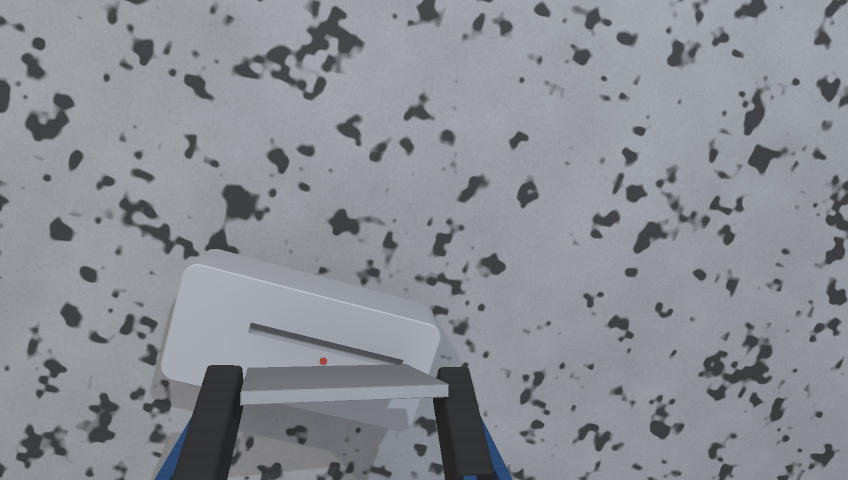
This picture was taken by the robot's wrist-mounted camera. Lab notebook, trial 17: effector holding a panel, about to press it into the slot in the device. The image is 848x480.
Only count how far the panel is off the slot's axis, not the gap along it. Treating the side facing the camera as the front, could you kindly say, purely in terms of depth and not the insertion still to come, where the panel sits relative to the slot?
Behind it
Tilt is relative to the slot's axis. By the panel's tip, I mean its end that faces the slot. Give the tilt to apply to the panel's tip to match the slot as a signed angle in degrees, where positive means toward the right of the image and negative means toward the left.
+7°
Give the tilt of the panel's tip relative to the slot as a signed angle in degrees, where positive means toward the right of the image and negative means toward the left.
-7°
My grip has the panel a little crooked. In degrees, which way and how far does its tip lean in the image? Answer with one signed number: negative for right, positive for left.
7°
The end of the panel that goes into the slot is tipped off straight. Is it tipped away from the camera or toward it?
away
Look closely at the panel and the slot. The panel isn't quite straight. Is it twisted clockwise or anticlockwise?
anticlockwise
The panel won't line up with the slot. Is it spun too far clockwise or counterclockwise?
It's spun 13° too far counterclockwise.
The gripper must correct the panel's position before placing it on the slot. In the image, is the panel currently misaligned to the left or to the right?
To the right
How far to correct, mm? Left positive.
1.5 mm
